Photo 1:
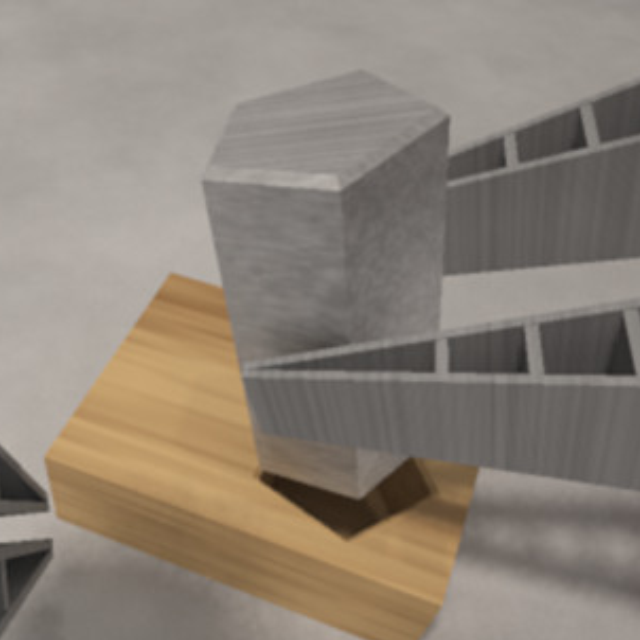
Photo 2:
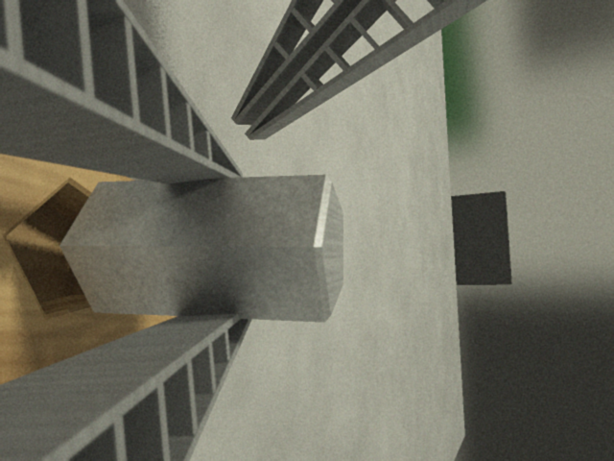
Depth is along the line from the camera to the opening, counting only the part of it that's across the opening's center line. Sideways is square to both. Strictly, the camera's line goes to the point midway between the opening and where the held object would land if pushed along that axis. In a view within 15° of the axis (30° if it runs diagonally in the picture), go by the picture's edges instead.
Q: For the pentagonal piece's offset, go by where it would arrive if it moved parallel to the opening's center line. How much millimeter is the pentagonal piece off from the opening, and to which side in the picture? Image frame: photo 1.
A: 2 mm to the left
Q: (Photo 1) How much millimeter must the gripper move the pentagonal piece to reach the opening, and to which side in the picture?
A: 2 mm to the right
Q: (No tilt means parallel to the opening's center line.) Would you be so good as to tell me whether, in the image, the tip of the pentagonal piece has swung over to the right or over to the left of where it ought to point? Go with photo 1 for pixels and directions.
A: It has swung 15° over to the right.
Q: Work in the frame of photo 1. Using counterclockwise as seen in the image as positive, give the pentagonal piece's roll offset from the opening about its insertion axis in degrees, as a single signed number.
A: 10
